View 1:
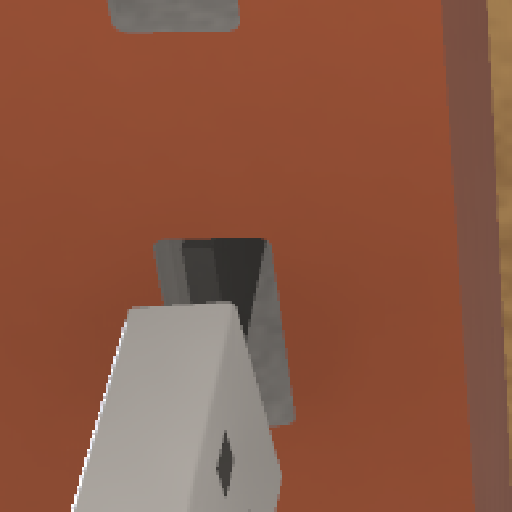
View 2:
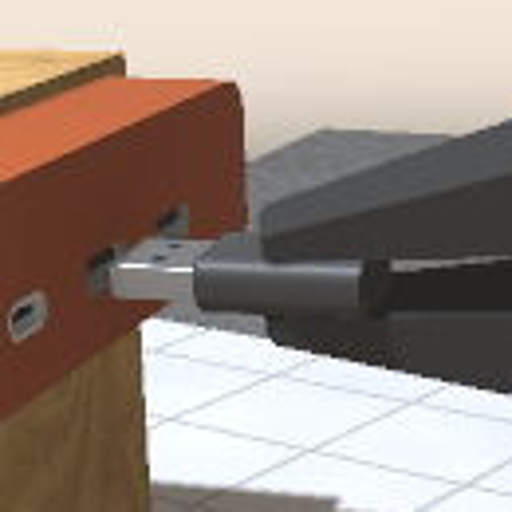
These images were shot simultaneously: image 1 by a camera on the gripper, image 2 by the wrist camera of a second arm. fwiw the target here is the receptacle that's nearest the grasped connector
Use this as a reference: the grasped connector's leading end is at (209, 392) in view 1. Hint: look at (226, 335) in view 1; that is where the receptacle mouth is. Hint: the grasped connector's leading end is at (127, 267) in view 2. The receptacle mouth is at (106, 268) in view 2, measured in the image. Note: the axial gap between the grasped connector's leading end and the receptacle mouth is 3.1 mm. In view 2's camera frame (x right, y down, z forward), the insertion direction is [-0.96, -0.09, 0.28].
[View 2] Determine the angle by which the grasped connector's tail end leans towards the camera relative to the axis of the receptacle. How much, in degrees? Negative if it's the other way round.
1
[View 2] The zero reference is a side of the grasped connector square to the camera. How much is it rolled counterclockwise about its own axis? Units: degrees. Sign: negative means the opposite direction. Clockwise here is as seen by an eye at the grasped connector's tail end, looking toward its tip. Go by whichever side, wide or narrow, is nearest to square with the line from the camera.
19
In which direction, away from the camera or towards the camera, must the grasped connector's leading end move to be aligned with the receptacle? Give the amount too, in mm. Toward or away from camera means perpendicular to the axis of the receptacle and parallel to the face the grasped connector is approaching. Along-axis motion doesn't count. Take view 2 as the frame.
Away, 0.1 mm
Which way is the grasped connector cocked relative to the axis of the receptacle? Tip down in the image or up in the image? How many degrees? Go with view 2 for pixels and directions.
Down, 1°
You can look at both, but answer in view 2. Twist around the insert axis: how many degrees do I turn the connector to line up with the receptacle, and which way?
4°, clockwise
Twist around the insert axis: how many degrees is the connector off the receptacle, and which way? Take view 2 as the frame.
4°, counterclockwise
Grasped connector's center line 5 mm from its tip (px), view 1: (185, 493)
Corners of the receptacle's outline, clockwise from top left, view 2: (86, 260), (123, 239), (125, 275), (88, 298)
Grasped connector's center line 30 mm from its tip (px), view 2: (344, 276)
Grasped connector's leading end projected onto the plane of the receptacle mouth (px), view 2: (106, 266)
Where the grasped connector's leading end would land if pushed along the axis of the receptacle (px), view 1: (221, 336)
